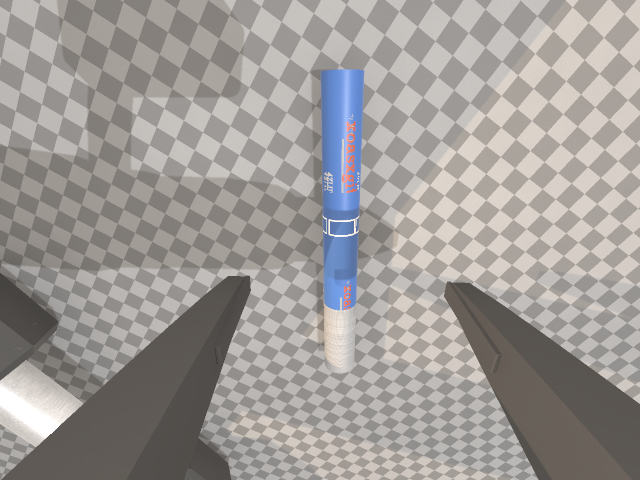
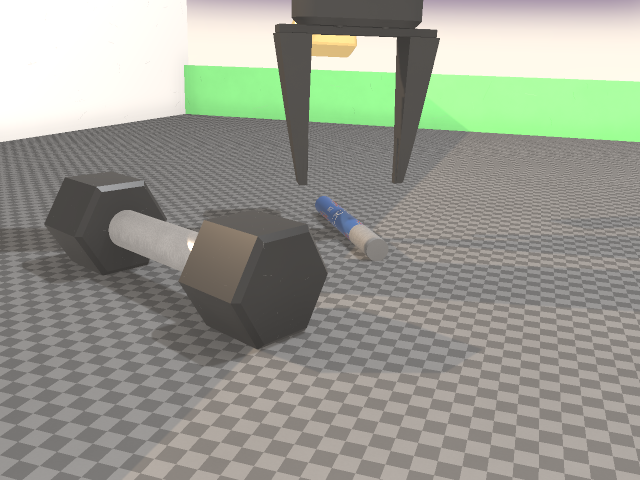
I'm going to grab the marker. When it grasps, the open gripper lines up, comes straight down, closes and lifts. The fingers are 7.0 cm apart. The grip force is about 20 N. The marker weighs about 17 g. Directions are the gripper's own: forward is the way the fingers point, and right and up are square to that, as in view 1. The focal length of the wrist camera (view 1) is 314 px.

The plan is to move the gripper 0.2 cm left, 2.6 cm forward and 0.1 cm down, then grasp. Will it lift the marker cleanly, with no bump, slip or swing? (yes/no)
no

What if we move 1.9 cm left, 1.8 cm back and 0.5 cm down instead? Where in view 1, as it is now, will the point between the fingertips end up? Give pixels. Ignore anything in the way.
(289, 330)
